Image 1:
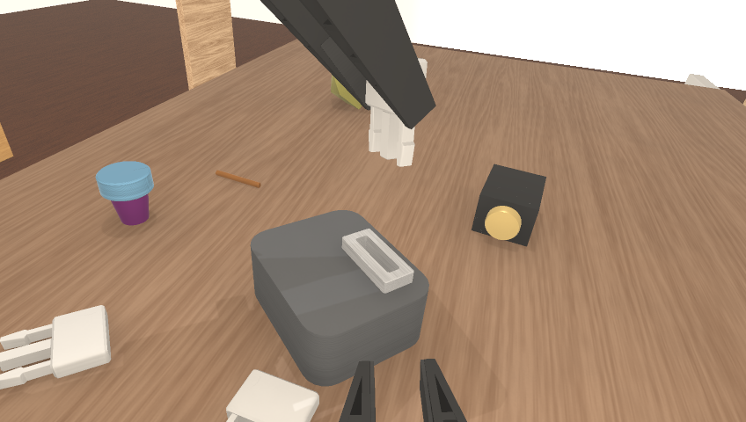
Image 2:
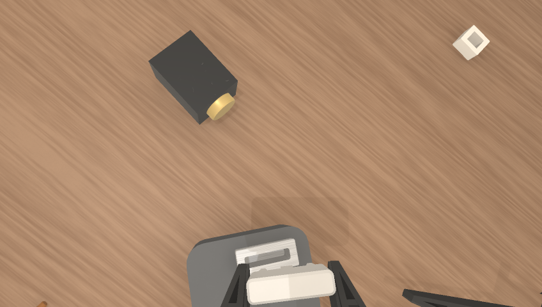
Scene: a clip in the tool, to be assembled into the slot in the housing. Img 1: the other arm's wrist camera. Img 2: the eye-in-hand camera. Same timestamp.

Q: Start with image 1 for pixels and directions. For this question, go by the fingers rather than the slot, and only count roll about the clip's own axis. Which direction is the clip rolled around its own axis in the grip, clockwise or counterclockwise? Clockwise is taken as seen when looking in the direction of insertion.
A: counterclockwise
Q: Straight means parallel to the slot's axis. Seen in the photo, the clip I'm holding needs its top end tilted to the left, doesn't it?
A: No
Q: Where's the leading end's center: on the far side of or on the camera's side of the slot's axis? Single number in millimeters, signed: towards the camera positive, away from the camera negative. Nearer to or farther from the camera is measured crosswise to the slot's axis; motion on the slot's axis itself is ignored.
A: 0.9
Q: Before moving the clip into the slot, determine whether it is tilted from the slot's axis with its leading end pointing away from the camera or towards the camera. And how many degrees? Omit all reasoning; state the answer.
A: towards, 10°
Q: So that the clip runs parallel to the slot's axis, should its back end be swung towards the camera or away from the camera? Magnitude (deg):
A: towards, 10°
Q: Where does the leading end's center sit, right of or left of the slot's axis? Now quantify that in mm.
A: right, 1.1 mm
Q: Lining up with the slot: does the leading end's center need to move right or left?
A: left
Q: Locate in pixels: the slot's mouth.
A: [376, 253]
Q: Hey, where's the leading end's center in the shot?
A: [389, 157]
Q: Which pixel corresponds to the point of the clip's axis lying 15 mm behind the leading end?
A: [391, 121]
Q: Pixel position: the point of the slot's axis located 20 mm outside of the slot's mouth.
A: [380, 218]
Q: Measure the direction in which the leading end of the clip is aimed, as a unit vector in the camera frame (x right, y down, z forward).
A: [-0.05, 0.92, 0.39]
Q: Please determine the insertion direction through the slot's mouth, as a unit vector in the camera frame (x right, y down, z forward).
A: [-0.08, 0.83, 0.55]
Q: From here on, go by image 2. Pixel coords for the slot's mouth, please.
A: [267, 258]
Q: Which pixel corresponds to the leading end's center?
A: [287, 272]
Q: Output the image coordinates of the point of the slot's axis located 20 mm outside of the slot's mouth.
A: [273, 263]
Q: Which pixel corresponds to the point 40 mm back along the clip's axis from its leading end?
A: [291, 287]
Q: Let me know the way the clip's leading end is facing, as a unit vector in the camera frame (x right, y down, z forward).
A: [0.01, 0.22, 0.98]
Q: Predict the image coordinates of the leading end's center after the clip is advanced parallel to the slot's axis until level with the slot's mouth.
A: [269, 257]
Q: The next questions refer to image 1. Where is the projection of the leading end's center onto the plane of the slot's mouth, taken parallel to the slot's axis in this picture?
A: [378, 254]
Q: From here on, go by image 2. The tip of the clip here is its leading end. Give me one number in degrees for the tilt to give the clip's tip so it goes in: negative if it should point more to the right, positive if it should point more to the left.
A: +10°
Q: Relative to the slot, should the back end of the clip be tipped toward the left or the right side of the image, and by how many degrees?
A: Toward the right side, 10 degrees
